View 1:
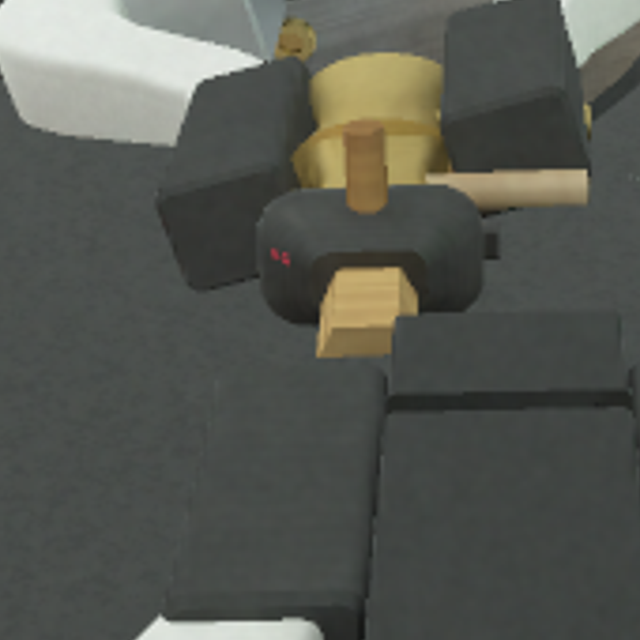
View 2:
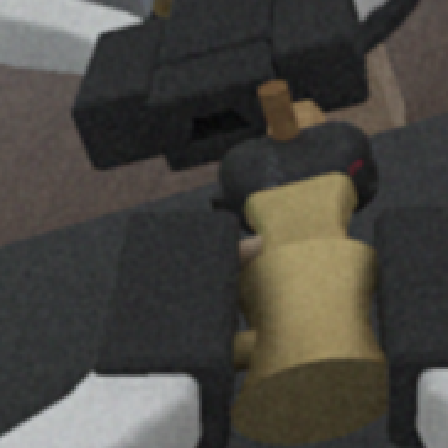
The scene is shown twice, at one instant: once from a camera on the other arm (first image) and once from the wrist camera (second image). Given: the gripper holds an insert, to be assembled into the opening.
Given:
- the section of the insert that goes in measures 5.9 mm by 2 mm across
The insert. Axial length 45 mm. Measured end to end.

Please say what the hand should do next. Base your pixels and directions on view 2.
Tilt the insert's tail end 2° to the left and 3° nearer to the camera, pivoting on its tip. Move the insert 7.7 mm to the left and 3.5 mm further from the camera. Then slide it straight in.

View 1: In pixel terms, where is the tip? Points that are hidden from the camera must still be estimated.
(365, 341)

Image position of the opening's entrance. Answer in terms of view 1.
(508, 373)

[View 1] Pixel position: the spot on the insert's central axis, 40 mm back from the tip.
(382, 119)

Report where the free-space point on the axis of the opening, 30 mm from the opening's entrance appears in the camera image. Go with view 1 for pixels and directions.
(505, 166)

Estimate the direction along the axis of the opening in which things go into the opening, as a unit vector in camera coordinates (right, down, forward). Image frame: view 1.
[0.06, 0.39, -0.92]

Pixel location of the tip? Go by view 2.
(293, 112)

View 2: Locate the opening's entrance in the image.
(217, 125)

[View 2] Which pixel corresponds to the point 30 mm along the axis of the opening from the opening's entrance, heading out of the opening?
(198, 277)

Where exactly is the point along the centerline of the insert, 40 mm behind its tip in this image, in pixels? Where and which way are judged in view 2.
(312, 355)

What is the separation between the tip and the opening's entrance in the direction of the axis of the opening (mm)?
3.1 mm

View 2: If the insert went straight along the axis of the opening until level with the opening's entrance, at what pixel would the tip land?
(294, 100)

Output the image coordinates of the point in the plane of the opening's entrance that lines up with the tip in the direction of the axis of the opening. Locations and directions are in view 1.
(362, 366)
